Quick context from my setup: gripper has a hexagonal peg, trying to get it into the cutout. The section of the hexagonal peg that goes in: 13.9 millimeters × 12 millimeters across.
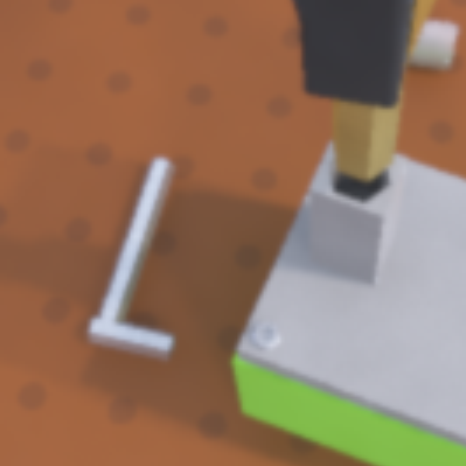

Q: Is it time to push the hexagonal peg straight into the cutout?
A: Yes. It's lined up and straight, so push it straight in.
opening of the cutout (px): (359, 173)
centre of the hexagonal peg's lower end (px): (362, 152)
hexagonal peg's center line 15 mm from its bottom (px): (365, 118)
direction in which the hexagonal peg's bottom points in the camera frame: [-0.03, 0.42, 0.91]
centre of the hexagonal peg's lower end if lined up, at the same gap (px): (361, 151)
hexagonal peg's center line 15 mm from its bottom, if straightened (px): (365, 118)
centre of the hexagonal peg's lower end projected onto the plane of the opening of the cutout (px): (360, 174)
